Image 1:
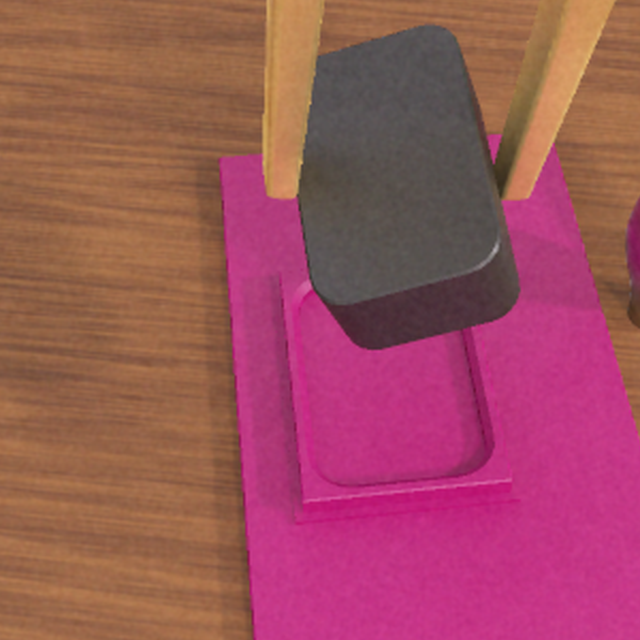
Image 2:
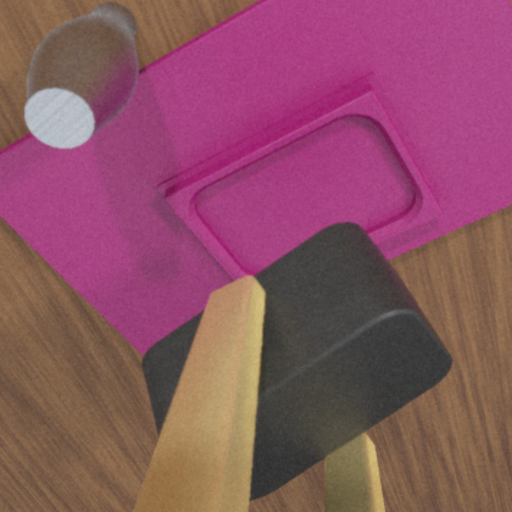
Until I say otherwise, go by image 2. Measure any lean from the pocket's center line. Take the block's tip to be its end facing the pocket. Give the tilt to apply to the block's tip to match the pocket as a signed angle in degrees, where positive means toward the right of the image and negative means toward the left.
+19°

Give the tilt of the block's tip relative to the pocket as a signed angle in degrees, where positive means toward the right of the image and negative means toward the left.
-19°

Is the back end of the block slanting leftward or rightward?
It slants rightward.

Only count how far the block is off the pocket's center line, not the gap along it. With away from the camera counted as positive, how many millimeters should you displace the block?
1.6 mm

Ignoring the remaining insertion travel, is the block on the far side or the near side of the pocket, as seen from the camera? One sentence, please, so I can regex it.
It is on the near side.

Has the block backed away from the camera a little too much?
No

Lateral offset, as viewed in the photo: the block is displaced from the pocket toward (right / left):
Left

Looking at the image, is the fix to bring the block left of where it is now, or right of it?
The fix is to bring it right.

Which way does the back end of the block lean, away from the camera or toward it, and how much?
Away from the camera, 10 degrees.
